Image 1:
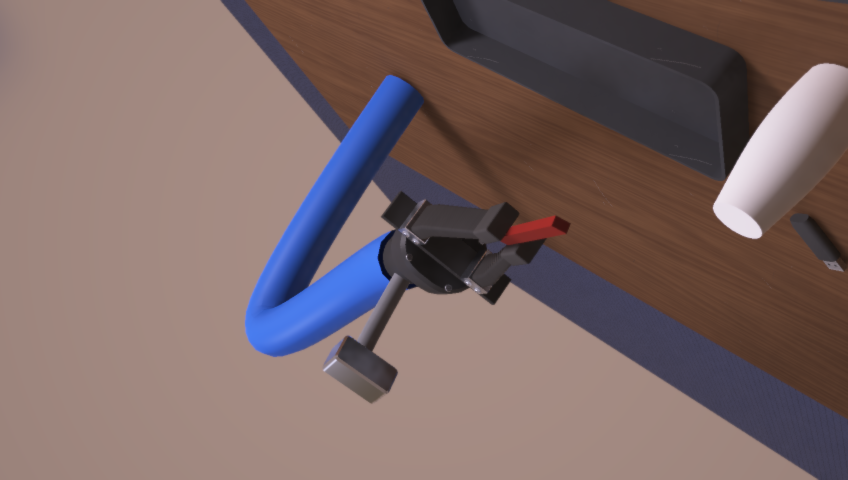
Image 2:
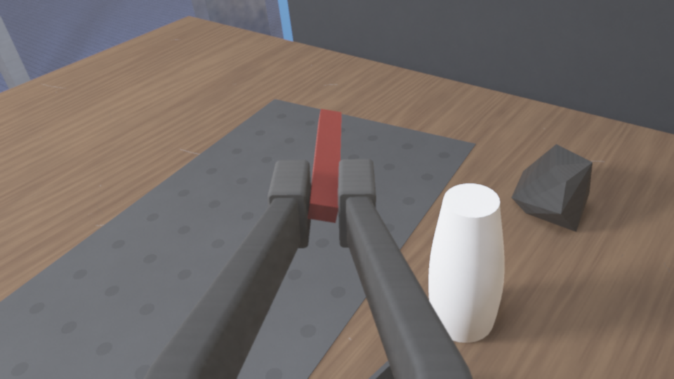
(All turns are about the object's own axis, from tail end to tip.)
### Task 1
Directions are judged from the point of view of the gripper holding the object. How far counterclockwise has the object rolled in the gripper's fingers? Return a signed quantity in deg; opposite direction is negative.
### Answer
-12
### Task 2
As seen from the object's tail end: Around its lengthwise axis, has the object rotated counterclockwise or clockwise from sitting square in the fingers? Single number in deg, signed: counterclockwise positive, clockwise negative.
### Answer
-12
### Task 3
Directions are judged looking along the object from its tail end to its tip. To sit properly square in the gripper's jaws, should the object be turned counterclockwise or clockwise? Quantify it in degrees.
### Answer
counterclockwise, 12°
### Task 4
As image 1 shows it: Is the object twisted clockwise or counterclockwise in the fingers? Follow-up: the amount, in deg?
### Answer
counterclockwise, 12°
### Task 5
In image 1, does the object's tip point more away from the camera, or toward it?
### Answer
toward
